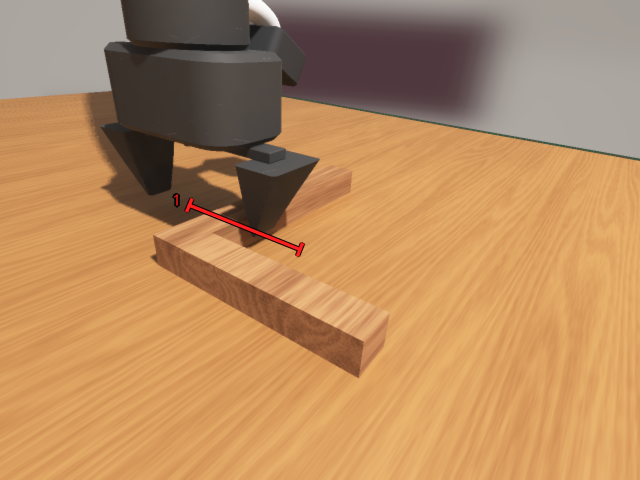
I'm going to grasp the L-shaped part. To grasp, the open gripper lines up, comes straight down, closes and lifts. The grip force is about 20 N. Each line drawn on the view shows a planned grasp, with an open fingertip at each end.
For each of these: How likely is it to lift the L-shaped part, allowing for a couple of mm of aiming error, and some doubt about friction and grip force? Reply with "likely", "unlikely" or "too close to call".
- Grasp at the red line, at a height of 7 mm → likely
